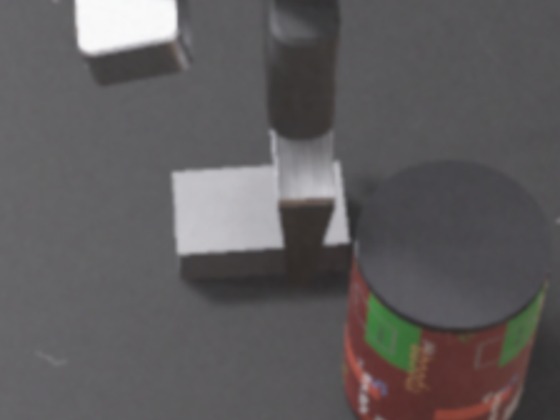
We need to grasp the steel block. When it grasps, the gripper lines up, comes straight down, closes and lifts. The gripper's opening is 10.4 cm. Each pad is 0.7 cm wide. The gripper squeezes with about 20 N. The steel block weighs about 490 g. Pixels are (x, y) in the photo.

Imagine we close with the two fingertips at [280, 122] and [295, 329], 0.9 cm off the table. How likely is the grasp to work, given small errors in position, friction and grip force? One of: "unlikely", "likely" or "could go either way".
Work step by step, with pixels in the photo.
Way in: clear.
The fingers overlap it by 1.3 cm from their tips.
Width at the pads: 4.0 cm
Once gripped, the pads press on it head-on.
Weight: about 490 g
Center of mass: [259, 220], 1.2 cm horizontally from the middle of where it's gripped
The pads can hold that.
Answer: likely
